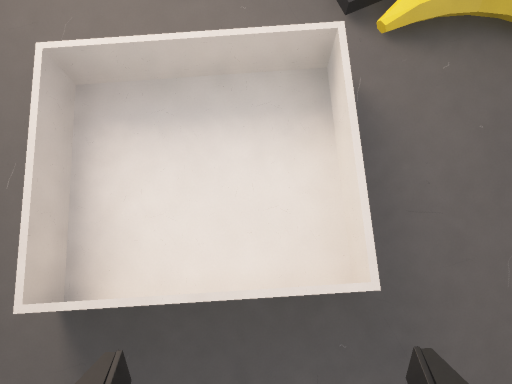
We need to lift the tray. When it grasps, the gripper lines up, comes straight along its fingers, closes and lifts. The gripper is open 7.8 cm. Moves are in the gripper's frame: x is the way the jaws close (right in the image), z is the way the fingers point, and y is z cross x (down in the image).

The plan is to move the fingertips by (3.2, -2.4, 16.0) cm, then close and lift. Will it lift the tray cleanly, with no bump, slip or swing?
Yes.

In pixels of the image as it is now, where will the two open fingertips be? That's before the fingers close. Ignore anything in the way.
(250, 100) and (384, 96)

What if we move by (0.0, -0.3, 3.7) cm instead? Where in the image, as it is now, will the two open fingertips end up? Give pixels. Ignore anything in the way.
(155, 267) and (376, 263)
